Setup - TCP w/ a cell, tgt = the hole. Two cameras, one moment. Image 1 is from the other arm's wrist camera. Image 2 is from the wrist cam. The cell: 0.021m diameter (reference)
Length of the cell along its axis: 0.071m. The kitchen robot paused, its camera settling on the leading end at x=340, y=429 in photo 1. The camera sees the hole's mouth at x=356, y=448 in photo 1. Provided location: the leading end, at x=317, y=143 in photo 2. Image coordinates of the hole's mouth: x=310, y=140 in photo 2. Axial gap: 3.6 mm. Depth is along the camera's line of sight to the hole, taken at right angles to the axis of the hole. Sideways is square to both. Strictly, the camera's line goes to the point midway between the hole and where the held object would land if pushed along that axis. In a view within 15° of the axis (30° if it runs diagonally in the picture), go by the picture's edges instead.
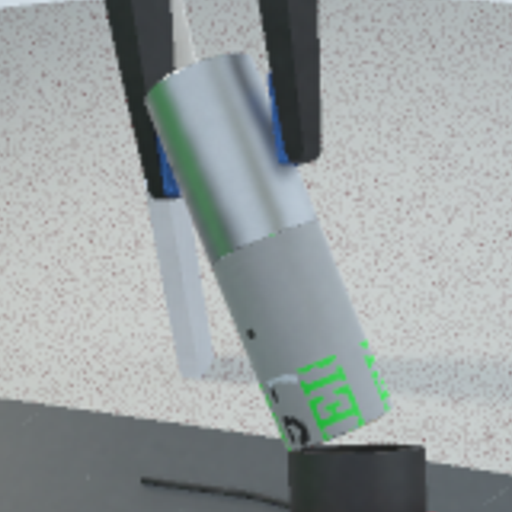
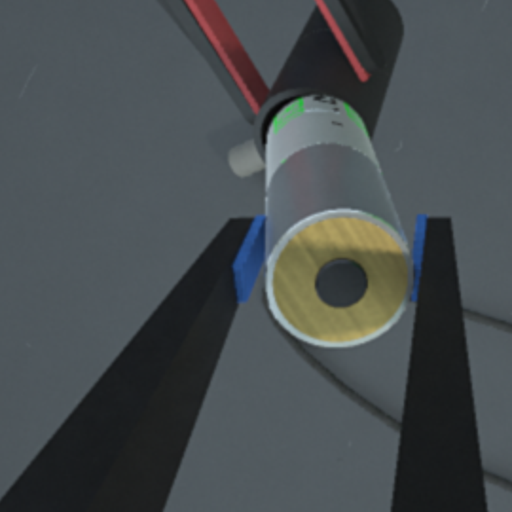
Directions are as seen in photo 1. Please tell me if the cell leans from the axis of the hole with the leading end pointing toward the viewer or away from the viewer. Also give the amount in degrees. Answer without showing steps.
away, 5 deg
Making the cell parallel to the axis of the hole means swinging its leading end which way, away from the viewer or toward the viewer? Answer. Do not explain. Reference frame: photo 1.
toward
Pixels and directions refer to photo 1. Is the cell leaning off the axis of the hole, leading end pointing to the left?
no
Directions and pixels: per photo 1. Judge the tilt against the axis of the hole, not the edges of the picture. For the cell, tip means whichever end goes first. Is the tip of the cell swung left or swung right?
It's swung right.
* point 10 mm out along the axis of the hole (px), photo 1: x=354, y=393
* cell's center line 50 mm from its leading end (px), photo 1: x=237, y=175
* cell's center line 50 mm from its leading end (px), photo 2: x=332, y=229
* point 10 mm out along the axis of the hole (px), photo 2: x=300, y=164
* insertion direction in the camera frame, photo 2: [0.08, -0.52, 0.85]
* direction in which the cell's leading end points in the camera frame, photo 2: [-0.19, -0.28, 0.94]
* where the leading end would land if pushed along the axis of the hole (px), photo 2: x=321, y=135
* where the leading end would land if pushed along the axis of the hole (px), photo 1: x=341, y=449
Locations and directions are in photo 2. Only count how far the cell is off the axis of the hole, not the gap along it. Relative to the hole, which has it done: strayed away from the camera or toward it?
toward
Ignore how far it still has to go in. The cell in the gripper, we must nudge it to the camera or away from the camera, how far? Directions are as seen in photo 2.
Away from the camera, 2 mm.
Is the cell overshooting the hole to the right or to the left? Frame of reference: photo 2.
right
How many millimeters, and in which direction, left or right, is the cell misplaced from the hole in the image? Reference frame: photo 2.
2 mm, right
